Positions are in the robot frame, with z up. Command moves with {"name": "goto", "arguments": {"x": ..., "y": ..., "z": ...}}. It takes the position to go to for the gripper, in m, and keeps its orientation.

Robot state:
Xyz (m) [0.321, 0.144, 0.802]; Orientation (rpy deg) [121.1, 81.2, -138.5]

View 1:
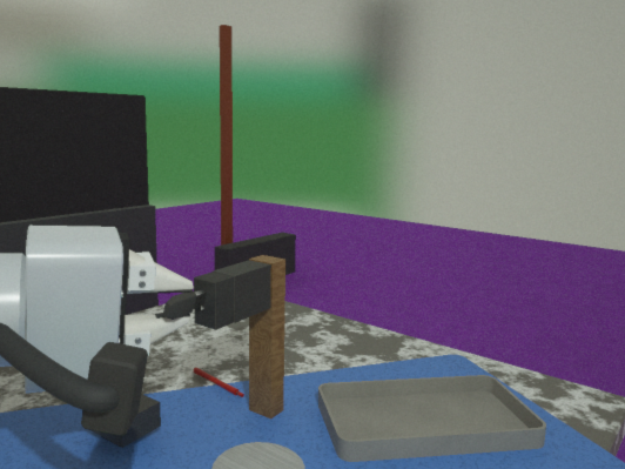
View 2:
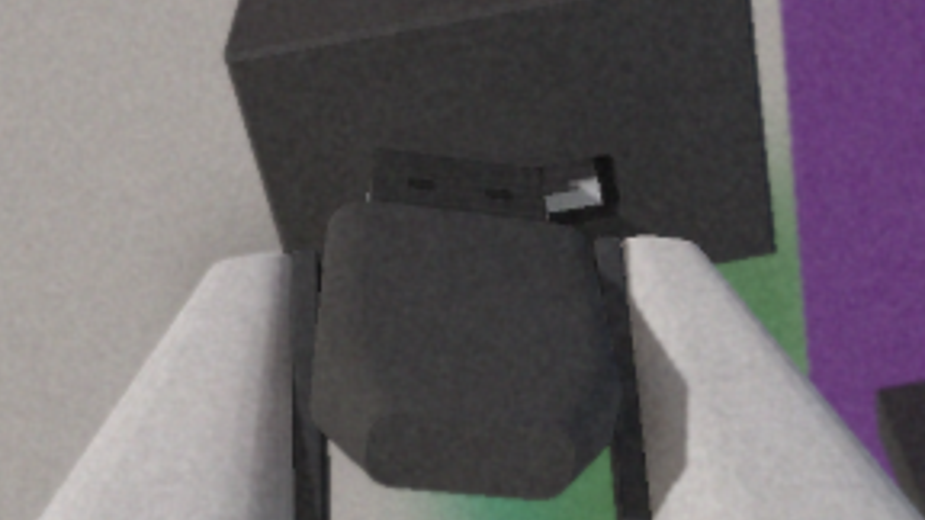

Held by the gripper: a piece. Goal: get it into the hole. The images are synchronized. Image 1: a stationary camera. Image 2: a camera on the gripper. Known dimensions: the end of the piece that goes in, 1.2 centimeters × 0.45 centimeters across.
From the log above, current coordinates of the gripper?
[0.321, 0.144, 0.802]

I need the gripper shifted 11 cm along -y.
{"name": "goto", "arguments": {"x": 0.321, "y": 0.034, "z": 0.802}}
